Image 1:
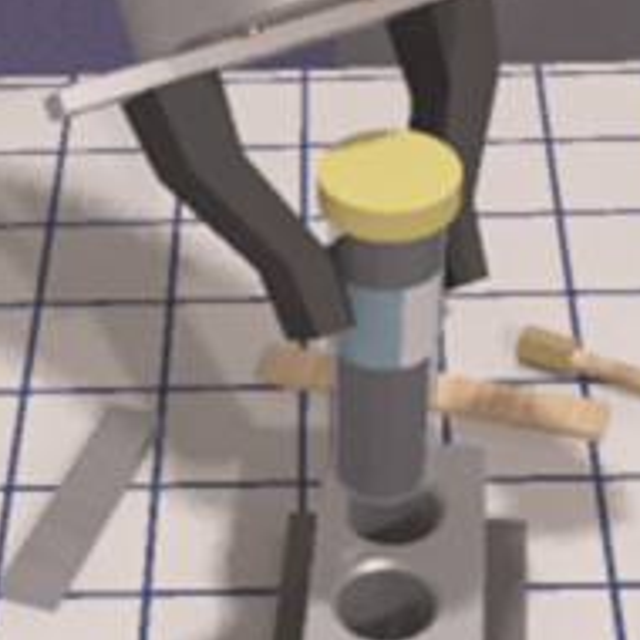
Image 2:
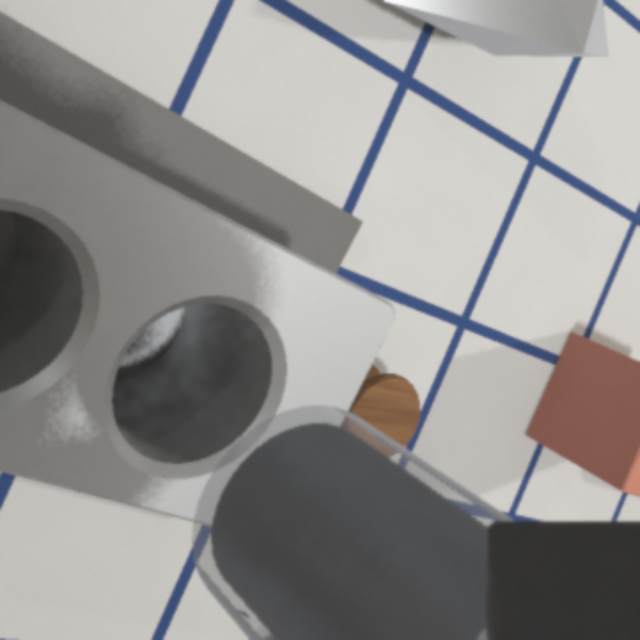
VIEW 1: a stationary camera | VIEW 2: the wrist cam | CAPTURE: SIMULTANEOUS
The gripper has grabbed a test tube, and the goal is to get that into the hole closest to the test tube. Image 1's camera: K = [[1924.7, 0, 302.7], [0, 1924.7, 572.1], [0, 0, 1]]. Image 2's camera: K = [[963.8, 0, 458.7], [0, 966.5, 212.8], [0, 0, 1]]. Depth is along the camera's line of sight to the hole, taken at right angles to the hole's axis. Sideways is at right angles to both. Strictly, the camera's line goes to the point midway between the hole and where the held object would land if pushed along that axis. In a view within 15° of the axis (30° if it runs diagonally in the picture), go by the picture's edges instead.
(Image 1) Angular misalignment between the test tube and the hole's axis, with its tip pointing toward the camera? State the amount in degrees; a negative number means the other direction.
1
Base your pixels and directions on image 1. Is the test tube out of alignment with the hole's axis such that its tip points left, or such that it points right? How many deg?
1 deg left
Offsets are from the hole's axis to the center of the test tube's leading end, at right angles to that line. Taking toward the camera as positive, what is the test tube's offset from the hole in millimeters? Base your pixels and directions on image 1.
-6 mm
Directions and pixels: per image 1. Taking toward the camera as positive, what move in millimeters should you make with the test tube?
6 mm
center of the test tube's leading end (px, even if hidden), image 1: x=380, y=472
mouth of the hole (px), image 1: x=386, y=600
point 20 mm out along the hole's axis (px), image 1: x=386, y=552
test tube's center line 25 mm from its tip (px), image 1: x=382, y=403
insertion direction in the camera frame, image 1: [0.03, 0.69, 0.72]
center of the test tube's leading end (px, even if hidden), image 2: x=292, y=506
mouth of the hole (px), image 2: x=200, y=388
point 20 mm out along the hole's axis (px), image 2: x=251, y=432
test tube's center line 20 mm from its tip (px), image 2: x=372, y=577
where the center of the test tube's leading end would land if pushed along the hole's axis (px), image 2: x=165, y=388
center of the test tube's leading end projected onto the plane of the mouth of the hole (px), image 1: x=380, y=585
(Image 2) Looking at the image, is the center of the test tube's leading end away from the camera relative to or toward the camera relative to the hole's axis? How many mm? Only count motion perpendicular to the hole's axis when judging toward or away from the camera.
5 mm toward
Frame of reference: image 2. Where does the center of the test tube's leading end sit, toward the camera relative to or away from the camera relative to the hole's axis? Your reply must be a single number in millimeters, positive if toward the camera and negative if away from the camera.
5
